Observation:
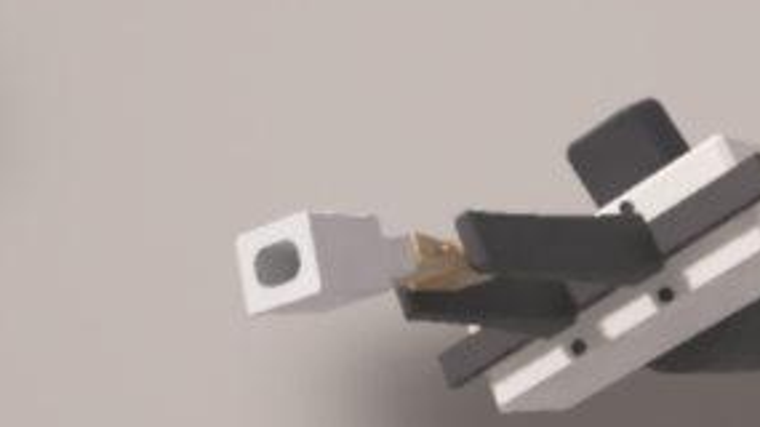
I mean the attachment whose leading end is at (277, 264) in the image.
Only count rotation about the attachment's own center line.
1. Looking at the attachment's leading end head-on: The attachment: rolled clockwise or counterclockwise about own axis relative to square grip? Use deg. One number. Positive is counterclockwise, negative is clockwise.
-14
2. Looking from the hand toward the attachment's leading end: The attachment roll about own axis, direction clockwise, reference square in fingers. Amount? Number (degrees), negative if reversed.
-14
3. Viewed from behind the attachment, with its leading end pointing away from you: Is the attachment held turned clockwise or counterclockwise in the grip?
Counterclockwise
